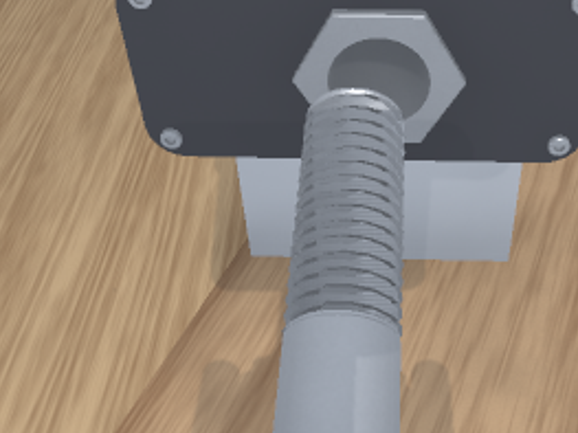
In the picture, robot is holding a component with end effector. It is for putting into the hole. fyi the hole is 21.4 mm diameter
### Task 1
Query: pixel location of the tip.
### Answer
[355, 119]
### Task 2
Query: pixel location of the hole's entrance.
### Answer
[378, 83]
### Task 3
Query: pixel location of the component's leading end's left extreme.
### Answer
[309, 116]
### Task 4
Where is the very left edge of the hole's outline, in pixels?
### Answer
[327, 79]
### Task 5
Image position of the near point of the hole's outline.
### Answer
[382, 38]
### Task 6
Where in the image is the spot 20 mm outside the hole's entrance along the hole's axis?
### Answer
[375, 143]
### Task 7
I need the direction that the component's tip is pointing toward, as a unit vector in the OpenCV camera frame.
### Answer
[0.03, -0.83, 0.56]
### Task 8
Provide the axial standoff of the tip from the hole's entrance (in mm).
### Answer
12 mm
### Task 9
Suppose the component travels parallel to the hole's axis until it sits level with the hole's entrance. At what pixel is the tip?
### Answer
[358, 84]
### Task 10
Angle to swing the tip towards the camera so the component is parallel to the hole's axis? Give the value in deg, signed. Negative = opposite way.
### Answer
-12
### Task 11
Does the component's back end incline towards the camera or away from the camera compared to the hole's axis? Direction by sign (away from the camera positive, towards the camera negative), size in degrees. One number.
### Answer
+12
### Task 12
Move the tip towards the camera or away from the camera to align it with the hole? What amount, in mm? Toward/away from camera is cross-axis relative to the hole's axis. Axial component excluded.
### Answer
Towards, 1 mm
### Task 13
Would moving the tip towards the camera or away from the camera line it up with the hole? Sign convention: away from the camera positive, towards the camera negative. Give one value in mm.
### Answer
-1
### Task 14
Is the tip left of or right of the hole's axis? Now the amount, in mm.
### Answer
Left, 4 mm
